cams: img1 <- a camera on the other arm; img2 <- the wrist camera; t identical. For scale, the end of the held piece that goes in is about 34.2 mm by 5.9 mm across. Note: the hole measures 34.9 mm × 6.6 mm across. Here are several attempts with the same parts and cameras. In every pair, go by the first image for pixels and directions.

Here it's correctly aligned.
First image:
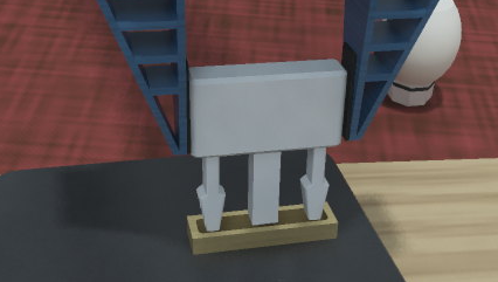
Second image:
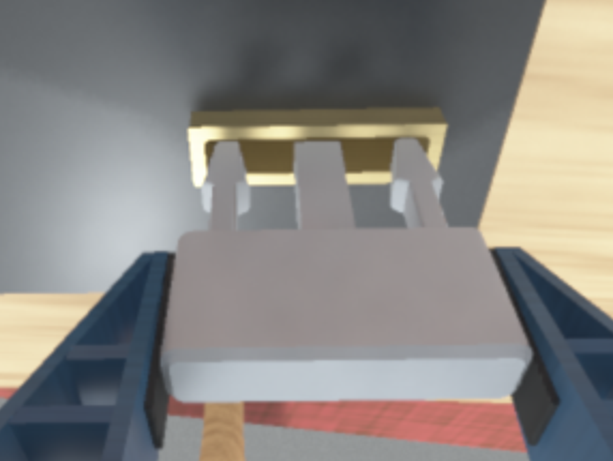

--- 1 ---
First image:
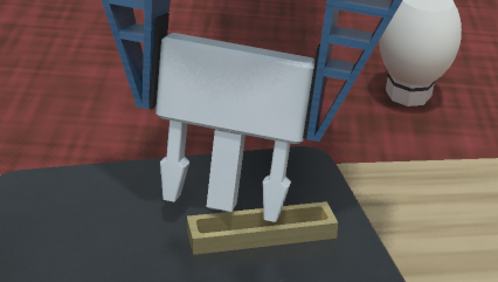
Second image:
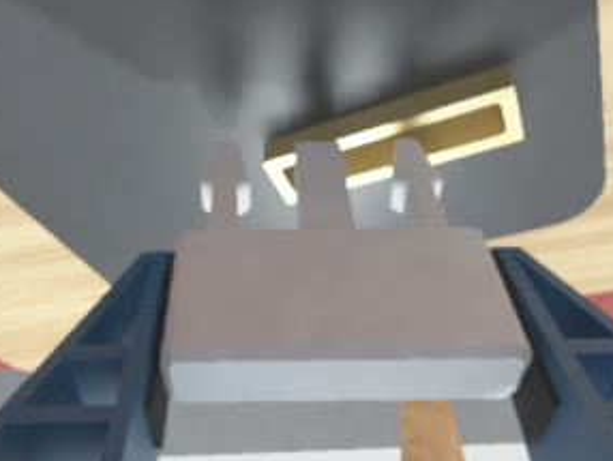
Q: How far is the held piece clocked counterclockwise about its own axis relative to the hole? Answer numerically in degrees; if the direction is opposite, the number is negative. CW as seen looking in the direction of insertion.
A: -25
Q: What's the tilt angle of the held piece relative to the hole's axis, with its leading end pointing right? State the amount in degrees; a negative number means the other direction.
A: -6
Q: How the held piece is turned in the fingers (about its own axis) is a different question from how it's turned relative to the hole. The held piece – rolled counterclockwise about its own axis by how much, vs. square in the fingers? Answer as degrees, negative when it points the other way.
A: 0
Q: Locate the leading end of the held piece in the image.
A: (221, 206)
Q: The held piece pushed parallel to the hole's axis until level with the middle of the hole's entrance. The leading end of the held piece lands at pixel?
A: (221, 212)
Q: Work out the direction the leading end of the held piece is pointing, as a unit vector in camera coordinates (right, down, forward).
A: [-0.15, 0.90, 0.40]
